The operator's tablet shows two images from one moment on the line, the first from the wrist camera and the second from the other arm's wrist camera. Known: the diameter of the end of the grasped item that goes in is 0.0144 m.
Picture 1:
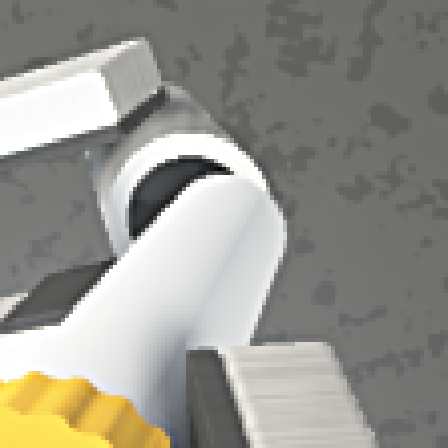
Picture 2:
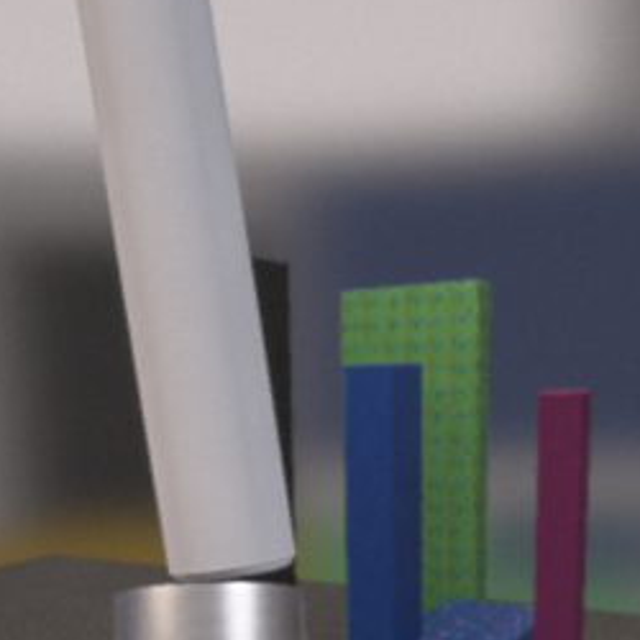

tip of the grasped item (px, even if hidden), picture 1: [226, 232]
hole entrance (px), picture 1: [188, 216]
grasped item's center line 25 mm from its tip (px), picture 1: [200, 274]
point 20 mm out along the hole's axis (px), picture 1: [211, 255]
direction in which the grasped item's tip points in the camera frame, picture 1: [0.23, -0.12, 0.97]
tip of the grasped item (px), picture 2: [233, 571]
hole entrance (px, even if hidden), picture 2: [209, 594]
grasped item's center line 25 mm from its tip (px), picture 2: [198, 350]
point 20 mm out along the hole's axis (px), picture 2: [204, 416]
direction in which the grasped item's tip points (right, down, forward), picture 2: [0.16, 0.99, 0.06]
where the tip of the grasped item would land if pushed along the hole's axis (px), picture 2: [234, 596]
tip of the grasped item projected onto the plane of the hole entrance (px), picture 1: [223, 227]

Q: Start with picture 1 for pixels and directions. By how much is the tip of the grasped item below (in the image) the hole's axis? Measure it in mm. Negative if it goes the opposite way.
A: 1

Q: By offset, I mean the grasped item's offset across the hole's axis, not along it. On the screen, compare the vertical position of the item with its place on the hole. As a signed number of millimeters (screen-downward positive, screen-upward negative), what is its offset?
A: +1 mm

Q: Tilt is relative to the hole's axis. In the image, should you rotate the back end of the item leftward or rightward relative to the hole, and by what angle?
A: Rightward, 15°

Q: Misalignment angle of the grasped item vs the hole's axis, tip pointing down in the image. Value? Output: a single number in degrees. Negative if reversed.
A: 3

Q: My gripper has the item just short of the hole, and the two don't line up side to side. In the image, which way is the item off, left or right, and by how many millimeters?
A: Right, 4 mm

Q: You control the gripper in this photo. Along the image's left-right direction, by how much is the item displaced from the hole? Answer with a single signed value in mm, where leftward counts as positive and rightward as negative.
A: -4 mm
